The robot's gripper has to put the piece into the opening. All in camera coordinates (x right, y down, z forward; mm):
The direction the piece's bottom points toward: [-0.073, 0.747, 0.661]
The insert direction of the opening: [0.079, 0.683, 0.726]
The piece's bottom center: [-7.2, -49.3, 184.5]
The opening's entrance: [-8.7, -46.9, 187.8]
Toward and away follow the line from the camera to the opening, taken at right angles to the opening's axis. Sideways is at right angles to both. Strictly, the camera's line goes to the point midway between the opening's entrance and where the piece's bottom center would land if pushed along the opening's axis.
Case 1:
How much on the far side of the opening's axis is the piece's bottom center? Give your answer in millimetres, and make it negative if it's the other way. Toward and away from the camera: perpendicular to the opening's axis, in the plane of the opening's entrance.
-0.7
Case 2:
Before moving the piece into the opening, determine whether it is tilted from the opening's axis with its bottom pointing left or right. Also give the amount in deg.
9 degrees left
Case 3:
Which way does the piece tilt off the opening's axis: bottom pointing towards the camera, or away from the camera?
towards
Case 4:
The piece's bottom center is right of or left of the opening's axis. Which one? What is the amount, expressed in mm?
1.7 mm right
